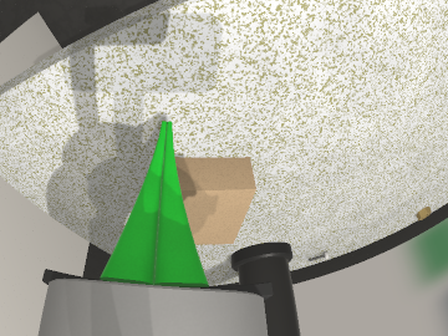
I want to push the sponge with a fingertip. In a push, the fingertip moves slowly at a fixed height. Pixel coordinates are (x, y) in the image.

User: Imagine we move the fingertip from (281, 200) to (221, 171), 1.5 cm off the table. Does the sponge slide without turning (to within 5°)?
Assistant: No
